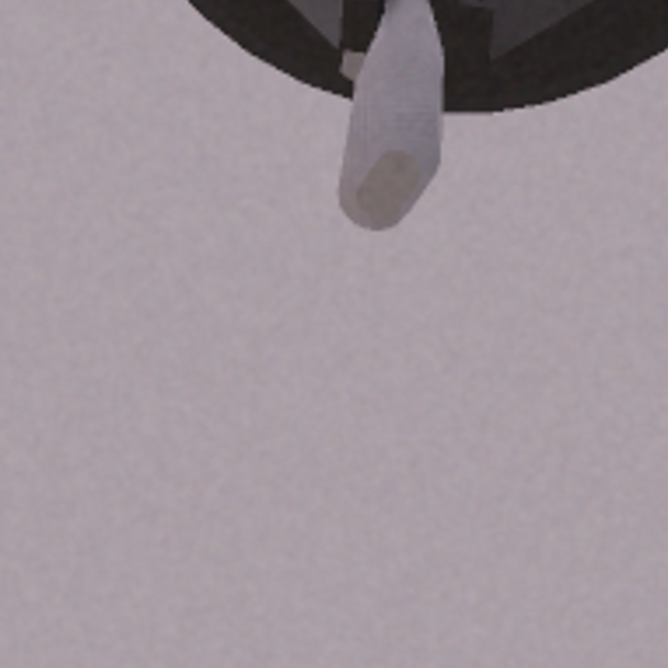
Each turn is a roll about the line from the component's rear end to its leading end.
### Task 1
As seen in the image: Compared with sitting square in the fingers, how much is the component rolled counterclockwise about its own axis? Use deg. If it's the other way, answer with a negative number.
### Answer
-30
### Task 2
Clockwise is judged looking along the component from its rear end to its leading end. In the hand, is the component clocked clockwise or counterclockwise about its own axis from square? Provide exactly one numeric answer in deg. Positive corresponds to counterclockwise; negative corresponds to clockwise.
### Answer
+30
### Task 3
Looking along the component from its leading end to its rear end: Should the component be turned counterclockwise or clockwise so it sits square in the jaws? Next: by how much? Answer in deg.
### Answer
counterclockwise, 30 deg
